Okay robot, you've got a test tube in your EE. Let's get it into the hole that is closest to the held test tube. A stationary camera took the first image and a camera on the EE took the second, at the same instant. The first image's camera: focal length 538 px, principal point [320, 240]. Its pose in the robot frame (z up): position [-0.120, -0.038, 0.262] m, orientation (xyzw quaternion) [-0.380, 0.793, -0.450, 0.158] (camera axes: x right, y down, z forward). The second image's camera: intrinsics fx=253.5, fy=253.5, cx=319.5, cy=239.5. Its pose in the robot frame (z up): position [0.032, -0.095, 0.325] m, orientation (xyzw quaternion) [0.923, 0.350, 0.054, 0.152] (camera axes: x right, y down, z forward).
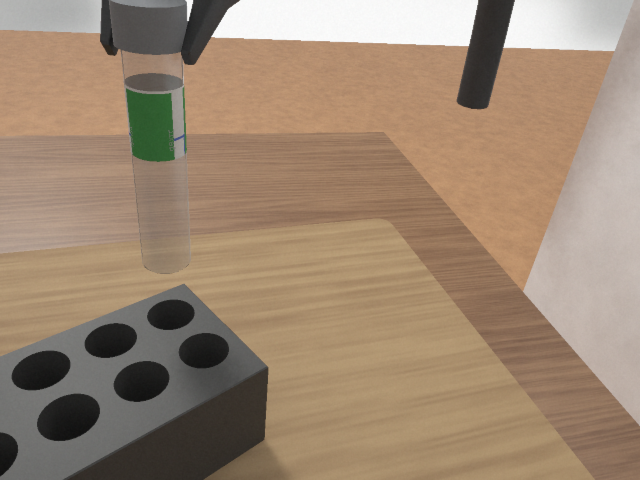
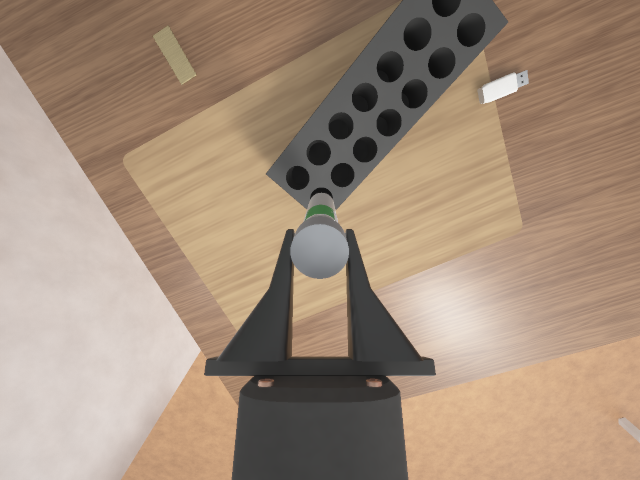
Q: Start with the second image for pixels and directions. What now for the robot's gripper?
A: It's lined up and straight, so guide it straight in.
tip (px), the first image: [166, 261]
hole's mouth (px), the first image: [171, 314]
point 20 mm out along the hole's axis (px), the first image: [168, 279]
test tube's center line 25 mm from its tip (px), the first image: [163, 211]
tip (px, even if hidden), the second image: [321, 205]
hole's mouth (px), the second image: [321, 199]
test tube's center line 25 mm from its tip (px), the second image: [321, 211]
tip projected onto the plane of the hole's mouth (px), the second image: [321, 199]
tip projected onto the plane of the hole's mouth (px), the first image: [171, 314]
